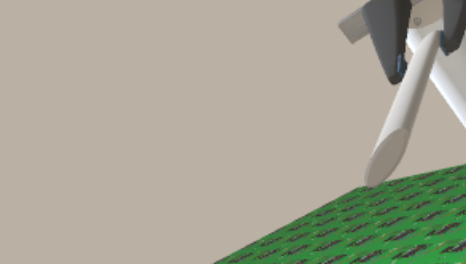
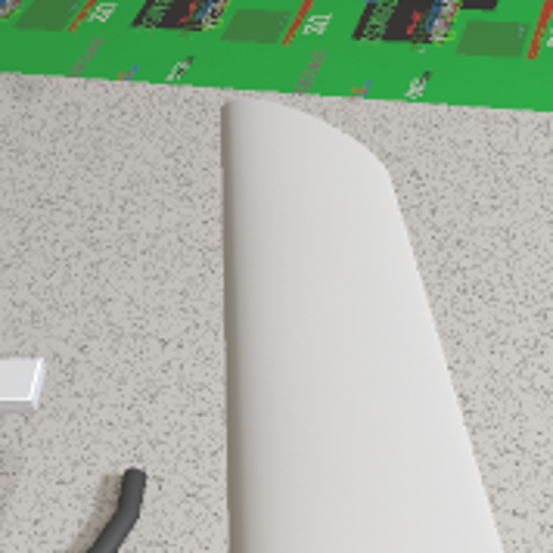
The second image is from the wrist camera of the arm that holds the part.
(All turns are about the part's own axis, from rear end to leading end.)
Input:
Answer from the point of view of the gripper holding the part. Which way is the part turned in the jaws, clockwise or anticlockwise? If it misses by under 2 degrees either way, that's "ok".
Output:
clockwise
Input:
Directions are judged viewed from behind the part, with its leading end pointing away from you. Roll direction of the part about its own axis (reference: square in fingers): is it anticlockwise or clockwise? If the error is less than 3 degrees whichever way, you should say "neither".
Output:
clockwise
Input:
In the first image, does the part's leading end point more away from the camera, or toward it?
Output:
toward
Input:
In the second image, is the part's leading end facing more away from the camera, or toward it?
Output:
away
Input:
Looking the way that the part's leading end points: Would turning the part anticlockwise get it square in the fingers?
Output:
yes
